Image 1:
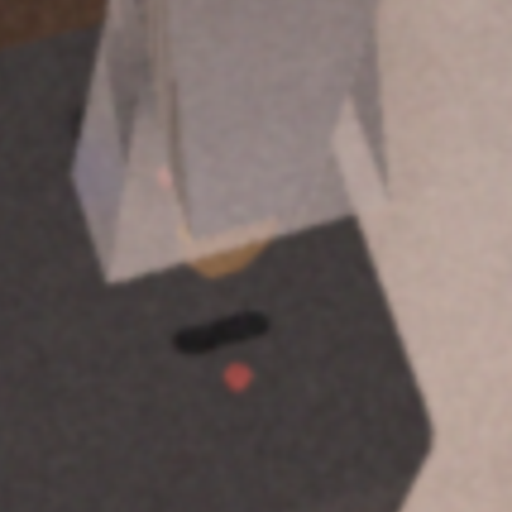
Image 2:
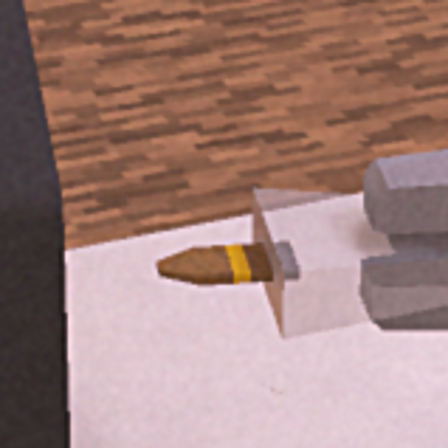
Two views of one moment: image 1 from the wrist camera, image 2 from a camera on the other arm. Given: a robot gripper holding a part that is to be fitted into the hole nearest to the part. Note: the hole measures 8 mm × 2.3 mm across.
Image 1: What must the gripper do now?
It's lined up and straight, so slide it straight in.
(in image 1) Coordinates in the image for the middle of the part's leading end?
(225, 269)
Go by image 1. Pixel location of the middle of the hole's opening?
(221, 330)
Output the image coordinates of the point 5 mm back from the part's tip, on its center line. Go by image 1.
(227, 238)
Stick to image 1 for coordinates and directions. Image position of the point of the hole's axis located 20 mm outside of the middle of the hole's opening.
(231, 215)
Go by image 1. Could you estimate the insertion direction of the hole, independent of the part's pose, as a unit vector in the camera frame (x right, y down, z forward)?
[-0.03, 0.21, 0.98]
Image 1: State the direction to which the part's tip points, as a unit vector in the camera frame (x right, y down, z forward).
[-0.02, 0.22, 0.98]
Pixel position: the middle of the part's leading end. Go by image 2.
(157, 268)
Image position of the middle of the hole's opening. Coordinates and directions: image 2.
(55, 275)
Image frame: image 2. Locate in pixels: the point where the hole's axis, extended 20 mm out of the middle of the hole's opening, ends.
(236, 263)
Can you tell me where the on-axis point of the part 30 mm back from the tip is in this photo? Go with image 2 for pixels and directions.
(426, 251)
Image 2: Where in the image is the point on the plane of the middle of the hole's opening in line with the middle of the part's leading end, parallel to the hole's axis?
(55, 275)
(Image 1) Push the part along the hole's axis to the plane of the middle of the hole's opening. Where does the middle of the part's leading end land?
(220, 329)
